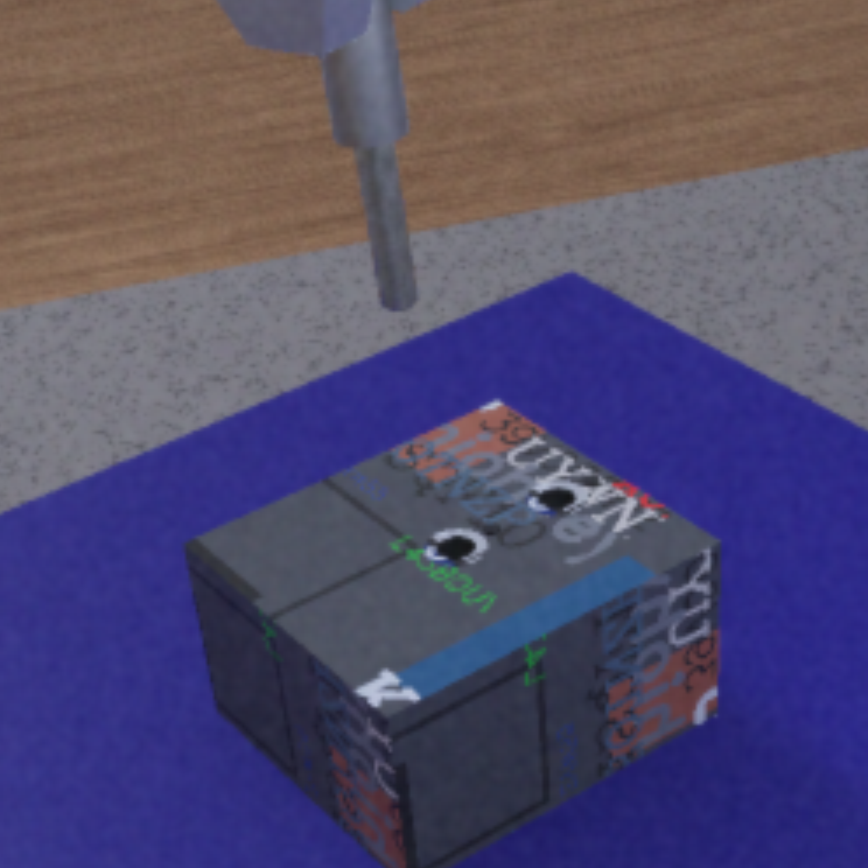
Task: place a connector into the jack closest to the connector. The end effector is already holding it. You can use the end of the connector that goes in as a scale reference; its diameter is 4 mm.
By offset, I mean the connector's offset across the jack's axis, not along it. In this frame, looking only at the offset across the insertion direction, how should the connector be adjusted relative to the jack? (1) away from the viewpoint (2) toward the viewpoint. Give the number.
1
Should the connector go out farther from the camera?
Yes
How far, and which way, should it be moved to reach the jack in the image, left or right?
3.5 mm right
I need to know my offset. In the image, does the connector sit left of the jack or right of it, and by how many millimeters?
Left of it, 3.5 mm
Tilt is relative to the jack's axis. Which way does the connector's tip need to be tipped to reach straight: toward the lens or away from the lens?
Away from the lens, by 3°.
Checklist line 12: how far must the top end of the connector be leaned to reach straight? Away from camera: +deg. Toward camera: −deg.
-3°
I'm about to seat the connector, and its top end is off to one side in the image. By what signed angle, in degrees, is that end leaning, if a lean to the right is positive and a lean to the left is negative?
-3°
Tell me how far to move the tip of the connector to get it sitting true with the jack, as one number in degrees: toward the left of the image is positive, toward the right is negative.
3°
